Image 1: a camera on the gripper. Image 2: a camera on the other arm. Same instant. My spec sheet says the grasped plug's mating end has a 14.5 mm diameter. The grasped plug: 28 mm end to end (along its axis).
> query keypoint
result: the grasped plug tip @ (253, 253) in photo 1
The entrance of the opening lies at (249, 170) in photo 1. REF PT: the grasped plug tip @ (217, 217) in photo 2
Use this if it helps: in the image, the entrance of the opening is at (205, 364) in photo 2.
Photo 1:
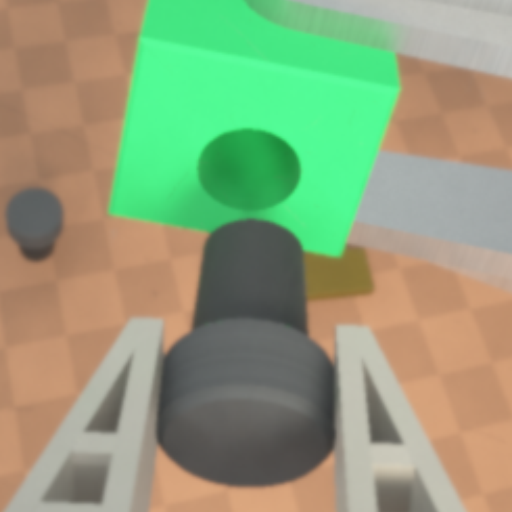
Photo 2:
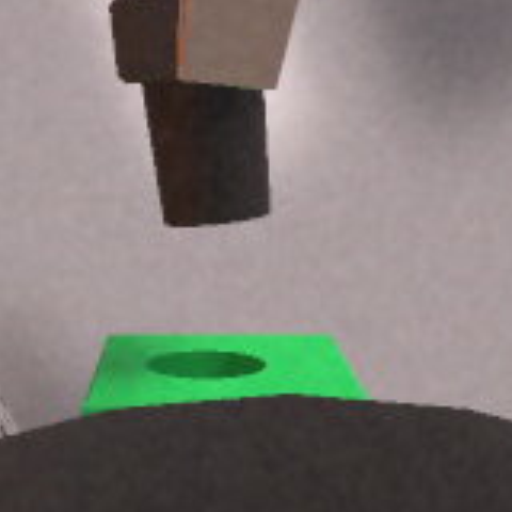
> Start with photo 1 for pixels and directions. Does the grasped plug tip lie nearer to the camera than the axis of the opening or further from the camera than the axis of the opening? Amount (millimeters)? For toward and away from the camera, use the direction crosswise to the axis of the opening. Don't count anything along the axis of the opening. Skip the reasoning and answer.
Nearer, 1 mm
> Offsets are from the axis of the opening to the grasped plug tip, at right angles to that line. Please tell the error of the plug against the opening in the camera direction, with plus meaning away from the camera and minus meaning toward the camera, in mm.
-1 mm
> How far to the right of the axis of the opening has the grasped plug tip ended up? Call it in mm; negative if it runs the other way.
+1
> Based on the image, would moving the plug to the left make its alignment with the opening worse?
No
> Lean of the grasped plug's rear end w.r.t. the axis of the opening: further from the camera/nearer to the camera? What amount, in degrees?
Further, 7 deg
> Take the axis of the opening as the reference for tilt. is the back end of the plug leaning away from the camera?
yes
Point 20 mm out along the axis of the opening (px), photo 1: (243, 266)
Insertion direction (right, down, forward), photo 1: [0.04, -0.56, 0.83]
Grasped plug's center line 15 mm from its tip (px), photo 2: (204, 95)
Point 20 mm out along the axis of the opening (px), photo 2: (206, 206)
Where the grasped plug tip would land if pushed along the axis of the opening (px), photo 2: (216, 365)
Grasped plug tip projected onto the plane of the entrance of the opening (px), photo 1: (257, 164)
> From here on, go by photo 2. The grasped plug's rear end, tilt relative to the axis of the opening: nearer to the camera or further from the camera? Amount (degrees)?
Nearer, 1 deg
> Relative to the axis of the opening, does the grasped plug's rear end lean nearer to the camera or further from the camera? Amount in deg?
Nearer, 1 deg
